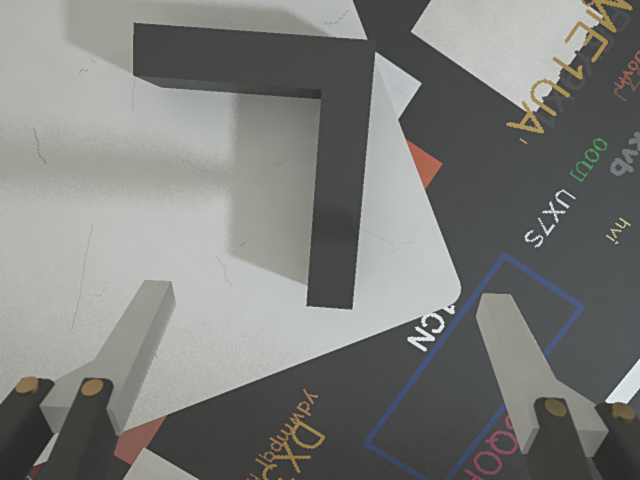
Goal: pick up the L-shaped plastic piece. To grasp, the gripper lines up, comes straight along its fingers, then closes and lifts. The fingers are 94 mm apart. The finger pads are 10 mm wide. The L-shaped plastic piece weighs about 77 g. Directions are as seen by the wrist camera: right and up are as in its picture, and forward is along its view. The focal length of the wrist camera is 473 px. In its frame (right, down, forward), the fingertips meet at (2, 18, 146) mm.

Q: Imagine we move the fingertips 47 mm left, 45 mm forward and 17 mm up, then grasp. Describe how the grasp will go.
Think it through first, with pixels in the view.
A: Open fingertips: (92, 239) and (324, 248)
Their height above the table: 18 mm
Way in: a finger hits the L-shaped plastic piece at (324, 279).
Answer: A finger hits the L-shaped plastic piece on the way in.
